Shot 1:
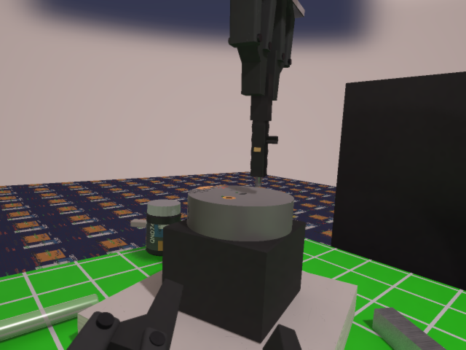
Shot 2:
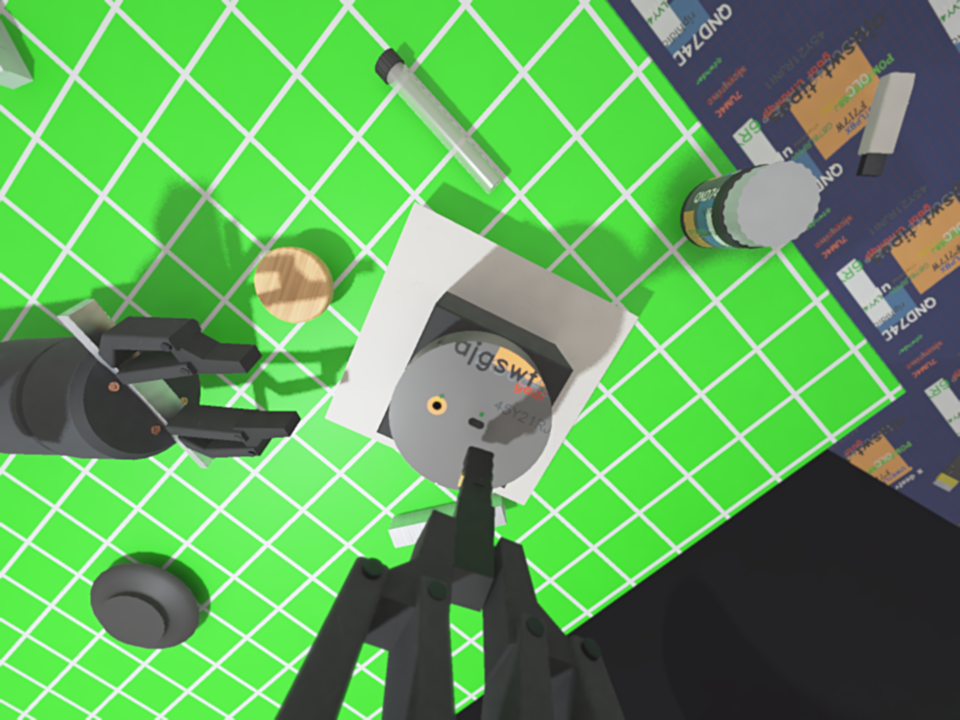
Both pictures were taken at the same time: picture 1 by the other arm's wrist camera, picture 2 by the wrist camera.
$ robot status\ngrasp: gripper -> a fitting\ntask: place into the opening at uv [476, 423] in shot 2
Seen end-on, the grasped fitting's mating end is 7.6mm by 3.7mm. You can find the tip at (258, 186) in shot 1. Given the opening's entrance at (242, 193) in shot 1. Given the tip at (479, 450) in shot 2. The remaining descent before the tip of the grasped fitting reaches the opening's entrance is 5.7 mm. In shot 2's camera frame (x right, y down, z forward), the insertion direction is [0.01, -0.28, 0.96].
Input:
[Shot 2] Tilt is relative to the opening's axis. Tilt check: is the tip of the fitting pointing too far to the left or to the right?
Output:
right

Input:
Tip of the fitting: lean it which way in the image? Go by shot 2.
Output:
Left

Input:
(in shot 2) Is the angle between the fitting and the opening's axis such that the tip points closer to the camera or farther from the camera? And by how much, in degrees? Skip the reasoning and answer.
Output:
Farther, 0.9°

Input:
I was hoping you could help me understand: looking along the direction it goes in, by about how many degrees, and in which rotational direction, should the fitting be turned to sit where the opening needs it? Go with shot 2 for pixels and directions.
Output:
9.0° clockwise

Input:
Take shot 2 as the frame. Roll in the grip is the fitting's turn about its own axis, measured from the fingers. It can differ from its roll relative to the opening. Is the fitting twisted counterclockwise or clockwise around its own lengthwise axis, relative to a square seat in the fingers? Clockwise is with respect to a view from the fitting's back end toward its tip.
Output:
Counterclockwise

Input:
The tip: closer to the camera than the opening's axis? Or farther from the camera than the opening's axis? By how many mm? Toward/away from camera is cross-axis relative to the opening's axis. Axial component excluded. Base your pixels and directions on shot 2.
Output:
Farther, 11 mm
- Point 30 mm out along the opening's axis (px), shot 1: (245, 152)
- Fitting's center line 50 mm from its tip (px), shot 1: (261, 116)
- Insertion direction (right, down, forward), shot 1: [-0.05, 0.99, 0.13]
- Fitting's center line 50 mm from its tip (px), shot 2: (471, 521)
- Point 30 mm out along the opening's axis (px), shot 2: (474, 456)
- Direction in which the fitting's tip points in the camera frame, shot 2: [0.05, -0.26, 0.96]
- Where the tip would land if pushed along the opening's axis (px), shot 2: (479, 444)
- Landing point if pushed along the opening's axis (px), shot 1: (257, 194)

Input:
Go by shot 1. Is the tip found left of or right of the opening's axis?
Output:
Right

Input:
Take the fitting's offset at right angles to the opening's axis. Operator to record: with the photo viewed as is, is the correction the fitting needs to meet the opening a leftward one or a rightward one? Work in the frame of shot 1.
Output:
Leftward
